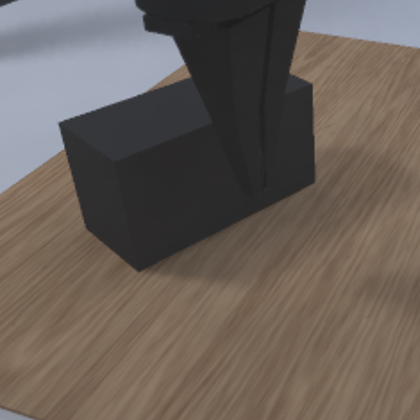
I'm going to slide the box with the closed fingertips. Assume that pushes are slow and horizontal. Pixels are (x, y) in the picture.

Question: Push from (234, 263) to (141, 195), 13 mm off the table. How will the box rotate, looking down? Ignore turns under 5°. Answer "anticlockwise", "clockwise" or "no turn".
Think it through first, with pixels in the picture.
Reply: In the picture, it goes mostly left.
The center of mass is at (199, 155). Projected to the push's height, it's at (203, 185).
The push's line passes below the center of mass.
Pushing left, below the center of mass, turns it clockwise.
Answer: clockwise
